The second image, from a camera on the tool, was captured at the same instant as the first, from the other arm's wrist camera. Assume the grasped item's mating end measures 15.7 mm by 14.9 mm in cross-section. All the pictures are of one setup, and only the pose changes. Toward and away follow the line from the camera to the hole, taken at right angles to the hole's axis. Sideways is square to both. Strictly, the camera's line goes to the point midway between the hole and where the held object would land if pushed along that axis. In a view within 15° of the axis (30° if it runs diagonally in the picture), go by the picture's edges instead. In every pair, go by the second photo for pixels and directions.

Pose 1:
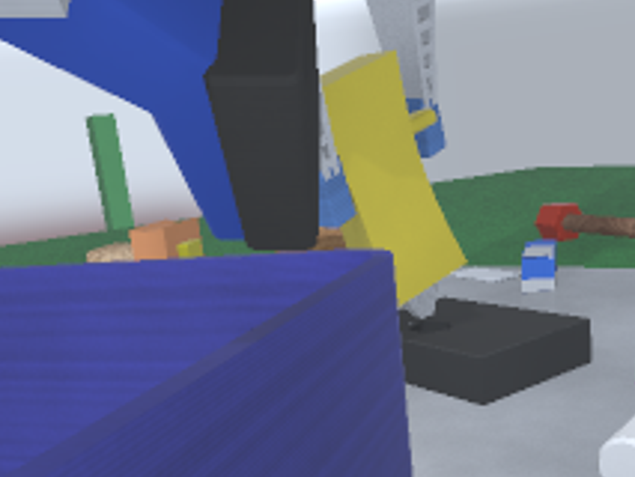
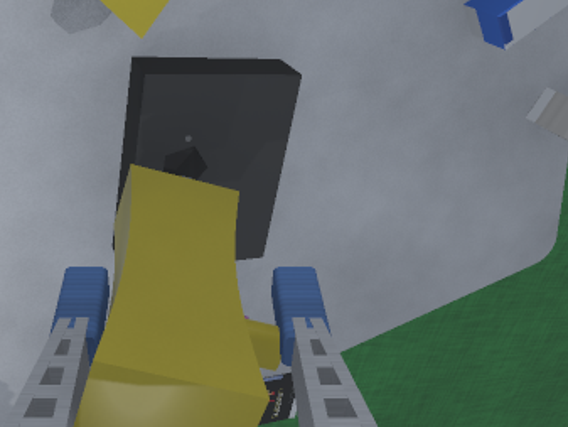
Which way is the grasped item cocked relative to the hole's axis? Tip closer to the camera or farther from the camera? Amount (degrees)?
11° farther

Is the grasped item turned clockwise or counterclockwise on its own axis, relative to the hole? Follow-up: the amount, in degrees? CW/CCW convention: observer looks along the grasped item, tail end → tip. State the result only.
8° clockwise
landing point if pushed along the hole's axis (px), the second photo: (170, 175)

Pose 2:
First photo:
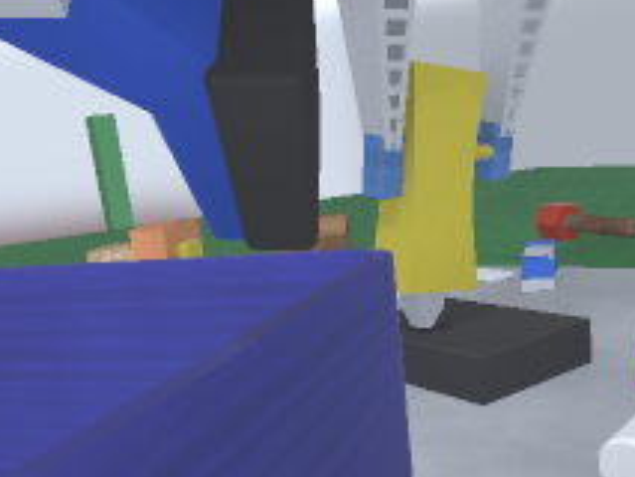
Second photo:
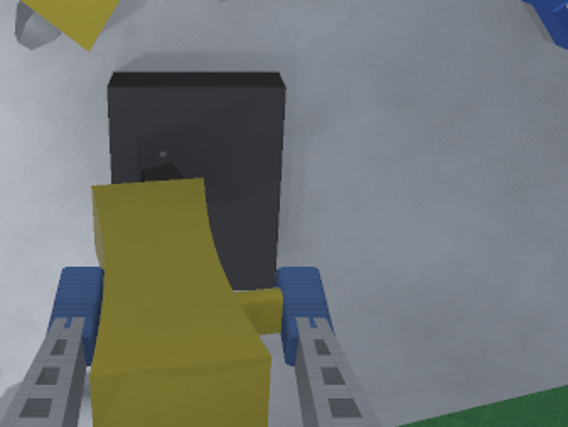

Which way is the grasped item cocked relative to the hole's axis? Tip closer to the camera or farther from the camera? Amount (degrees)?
1° farther

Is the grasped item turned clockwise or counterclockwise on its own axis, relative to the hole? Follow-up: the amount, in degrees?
0°

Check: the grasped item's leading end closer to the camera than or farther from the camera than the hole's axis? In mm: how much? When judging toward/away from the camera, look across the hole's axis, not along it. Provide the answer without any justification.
2 mm farther
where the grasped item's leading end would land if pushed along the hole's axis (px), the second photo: (145, 190)

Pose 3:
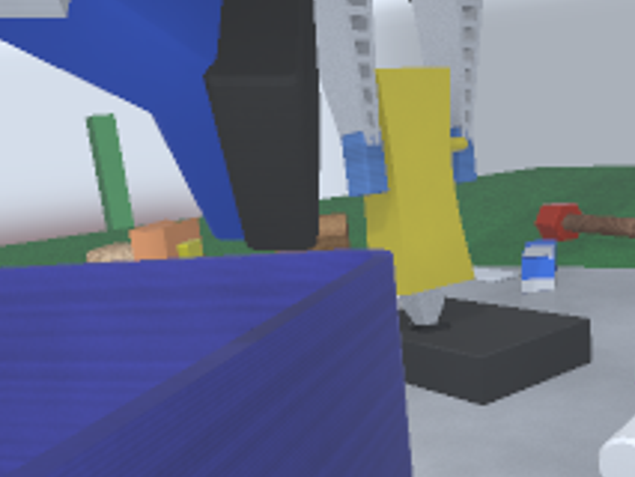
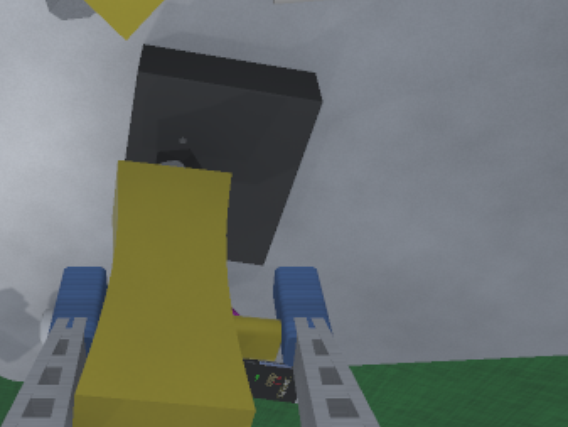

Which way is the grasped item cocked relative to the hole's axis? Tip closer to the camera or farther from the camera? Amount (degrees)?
6° farther

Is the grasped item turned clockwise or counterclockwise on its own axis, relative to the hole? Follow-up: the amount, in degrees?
2° counterclockwise

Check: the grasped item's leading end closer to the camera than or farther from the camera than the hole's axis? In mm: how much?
0 mm
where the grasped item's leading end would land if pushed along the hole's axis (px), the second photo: (172, 165)
